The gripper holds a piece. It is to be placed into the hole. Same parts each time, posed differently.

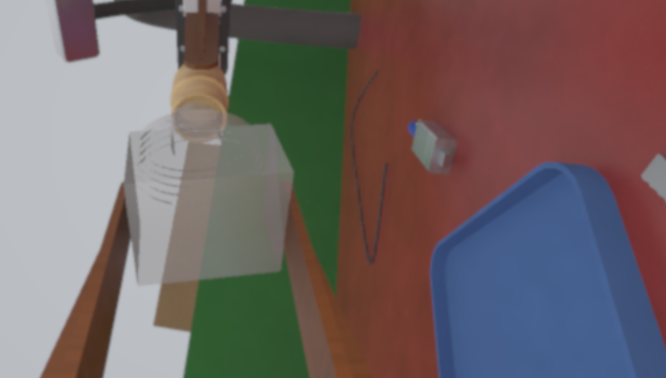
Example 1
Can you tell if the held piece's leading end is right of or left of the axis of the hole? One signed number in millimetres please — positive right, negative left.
-3

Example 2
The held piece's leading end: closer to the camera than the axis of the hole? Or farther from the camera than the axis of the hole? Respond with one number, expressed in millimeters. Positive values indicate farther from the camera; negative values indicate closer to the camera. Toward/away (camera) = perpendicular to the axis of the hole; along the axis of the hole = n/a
-5
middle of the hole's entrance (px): [198, 119]

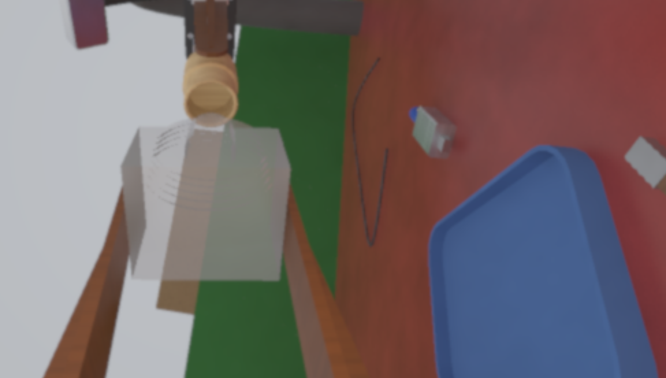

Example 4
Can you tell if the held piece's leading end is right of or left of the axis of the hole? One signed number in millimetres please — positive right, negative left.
0

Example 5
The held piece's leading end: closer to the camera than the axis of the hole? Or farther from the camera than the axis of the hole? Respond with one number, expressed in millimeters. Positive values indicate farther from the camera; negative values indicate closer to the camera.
+2
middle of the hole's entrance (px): [210, 105]
